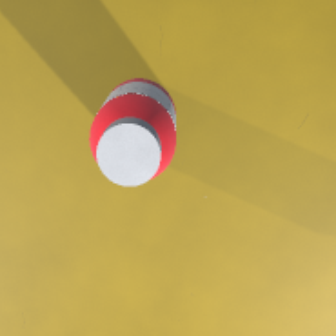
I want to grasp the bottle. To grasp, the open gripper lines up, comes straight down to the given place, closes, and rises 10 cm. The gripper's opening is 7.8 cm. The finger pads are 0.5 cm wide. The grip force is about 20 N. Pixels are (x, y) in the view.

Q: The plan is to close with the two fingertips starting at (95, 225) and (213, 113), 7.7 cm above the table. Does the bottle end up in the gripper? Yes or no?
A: No
